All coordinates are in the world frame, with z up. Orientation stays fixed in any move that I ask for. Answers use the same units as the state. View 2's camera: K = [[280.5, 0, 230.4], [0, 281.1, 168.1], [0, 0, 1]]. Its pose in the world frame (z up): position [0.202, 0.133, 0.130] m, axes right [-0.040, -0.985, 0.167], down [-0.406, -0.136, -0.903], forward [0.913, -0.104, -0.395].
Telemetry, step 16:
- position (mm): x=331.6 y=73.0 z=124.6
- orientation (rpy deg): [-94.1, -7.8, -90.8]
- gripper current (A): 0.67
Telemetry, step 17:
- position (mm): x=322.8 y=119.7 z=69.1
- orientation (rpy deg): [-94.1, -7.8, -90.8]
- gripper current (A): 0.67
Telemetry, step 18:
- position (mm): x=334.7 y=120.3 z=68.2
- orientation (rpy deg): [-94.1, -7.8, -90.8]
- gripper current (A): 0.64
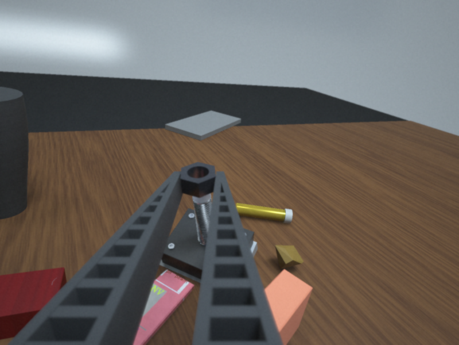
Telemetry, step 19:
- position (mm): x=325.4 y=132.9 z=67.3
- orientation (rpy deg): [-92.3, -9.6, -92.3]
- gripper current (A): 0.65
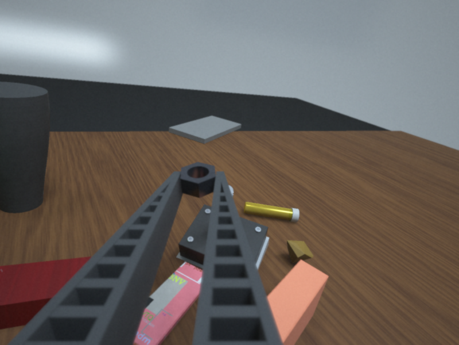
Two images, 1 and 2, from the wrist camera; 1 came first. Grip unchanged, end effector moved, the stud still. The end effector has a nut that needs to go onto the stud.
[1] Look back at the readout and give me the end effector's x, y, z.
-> x=325.4 y=132.9 z=67.3
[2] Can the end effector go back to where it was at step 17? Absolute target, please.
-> x=322.8 y=119.7 z=69.1
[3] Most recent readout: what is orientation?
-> [-92.3, -9.6, -92.3]
